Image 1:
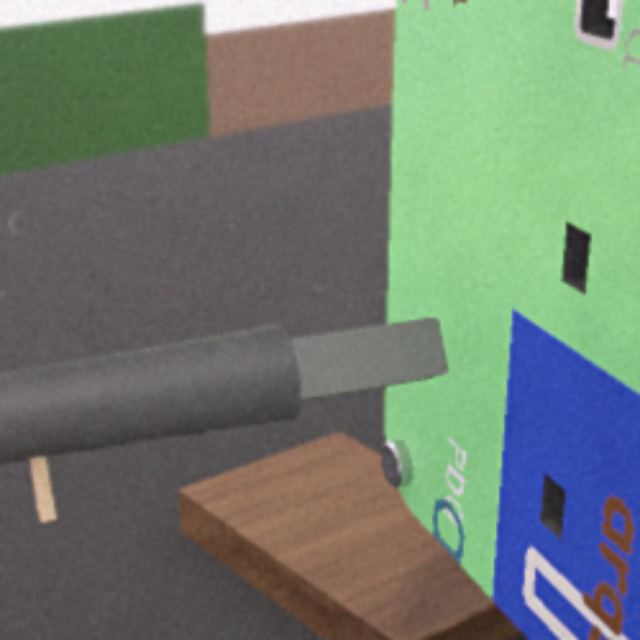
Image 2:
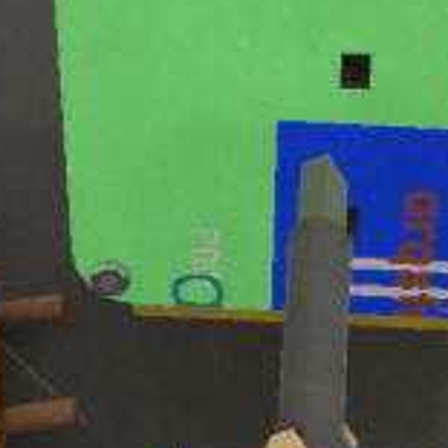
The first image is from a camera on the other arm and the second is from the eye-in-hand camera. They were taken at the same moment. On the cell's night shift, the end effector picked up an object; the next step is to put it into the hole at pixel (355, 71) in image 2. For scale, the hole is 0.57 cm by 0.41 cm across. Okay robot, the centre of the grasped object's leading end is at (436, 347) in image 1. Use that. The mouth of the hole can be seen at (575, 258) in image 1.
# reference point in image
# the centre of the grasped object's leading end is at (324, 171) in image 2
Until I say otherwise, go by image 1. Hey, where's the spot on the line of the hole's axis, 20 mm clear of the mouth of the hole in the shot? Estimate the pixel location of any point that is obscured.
(371, 288)
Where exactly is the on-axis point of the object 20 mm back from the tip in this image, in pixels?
(231, 381)
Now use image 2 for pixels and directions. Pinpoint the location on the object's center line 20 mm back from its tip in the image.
(319, 273)
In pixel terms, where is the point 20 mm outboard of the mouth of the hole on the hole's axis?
(353, 158)
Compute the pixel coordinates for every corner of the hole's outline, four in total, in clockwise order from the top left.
(341, 52), (372, 54), (369, 89), (339, 88)
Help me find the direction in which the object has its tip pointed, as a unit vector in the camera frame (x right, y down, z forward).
[0.00, -0.49, 0.87]
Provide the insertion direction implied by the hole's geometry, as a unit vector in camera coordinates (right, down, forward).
[0.00, -0.49, 0.87]
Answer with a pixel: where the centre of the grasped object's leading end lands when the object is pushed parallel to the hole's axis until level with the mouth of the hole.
(327, 120)
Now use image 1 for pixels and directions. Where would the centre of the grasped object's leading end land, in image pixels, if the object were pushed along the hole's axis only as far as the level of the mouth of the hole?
(549, 329)
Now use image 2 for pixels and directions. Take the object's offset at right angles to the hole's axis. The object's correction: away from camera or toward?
Toward the camera.
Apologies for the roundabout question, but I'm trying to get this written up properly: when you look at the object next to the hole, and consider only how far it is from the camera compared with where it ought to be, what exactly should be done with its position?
Move it closer to the camera
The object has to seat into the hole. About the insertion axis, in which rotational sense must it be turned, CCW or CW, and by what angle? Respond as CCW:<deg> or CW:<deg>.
CW:29
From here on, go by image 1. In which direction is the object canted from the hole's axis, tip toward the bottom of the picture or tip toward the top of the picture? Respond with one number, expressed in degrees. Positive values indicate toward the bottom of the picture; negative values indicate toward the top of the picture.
0
